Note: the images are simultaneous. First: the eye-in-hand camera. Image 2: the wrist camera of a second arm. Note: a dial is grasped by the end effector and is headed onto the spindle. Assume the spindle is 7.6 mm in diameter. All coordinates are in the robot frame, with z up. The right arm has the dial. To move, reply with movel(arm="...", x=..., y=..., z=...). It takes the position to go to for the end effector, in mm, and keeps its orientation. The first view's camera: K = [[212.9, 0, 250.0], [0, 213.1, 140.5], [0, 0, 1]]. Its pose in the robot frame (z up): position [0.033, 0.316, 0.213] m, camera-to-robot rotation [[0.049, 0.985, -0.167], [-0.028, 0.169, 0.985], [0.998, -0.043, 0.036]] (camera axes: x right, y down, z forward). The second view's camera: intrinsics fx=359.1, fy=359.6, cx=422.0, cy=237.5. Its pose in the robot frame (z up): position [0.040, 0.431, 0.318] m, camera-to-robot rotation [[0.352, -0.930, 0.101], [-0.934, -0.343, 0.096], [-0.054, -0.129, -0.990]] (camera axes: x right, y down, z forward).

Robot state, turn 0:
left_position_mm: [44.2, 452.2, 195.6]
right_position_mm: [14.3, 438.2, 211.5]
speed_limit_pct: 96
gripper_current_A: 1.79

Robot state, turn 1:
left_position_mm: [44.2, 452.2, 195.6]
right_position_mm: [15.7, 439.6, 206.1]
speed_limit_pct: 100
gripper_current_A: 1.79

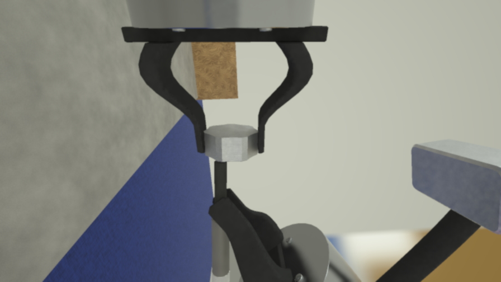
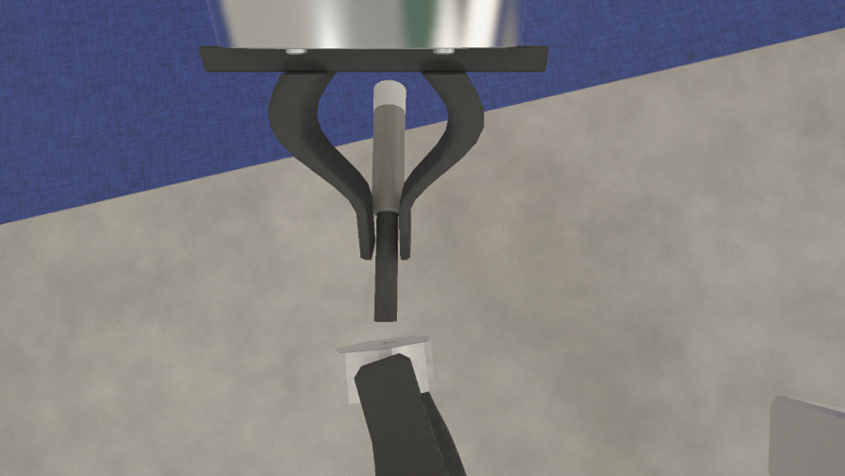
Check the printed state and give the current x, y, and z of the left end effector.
[44.2, 452.2, 195.6]

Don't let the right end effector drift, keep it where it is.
movel(arm="right", x=15.7, y=439.6, z=206.1)
